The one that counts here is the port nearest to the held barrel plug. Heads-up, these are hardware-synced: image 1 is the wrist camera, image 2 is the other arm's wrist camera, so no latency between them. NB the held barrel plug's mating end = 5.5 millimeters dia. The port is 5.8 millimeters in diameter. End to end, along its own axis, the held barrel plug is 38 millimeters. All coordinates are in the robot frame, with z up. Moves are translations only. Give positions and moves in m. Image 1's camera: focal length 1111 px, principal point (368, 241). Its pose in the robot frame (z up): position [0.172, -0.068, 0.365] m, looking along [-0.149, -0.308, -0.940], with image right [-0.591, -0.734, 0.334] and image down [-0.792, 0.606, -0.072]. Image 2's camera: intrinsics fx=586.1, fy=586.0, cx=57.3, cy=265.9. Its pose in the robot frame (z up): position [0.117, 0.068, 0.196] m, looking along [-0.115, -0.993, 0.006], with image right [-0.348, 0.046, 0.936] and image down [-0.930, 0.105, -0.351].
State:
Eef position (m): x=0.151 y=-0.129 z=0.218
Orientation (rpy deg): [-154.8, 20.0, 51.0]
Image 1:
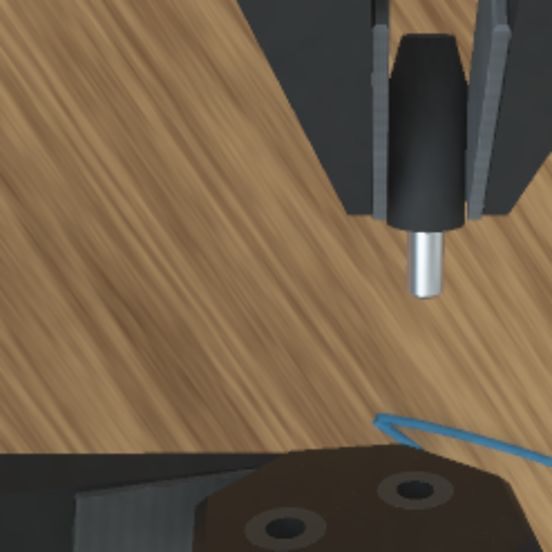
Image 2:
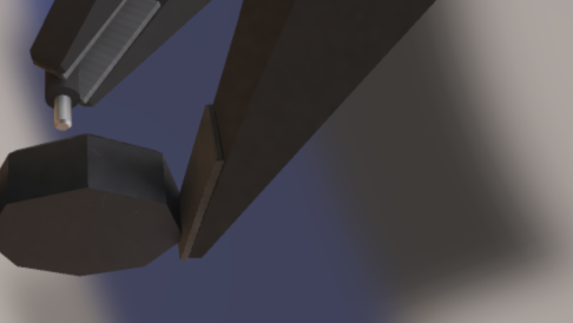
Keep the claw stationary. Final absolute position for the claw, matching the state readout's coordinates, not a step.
x=0.151 y=-0.129 z=0.218
